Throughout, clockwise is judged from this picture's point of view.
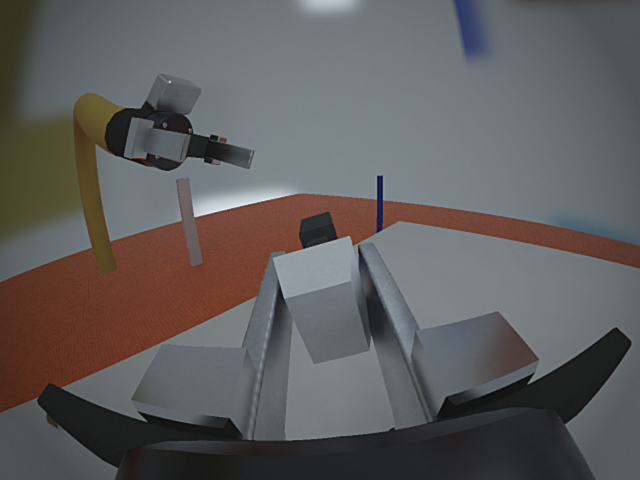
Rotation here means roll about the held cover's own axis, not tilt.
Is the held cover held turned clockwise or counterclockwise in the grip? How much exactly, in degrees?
counterclockwise, 11°
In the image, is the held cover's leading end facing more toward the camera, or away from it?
away
